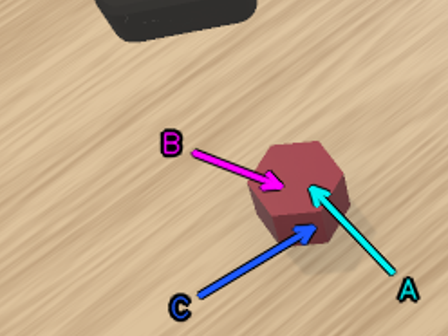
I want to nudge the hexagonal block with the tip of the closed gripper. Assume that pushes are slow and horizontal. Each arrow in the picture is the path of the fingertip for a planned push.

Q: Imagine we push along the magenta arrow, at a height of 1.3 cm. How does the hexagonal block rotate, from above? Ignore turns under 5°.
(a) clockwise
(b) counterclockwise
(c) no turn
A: c
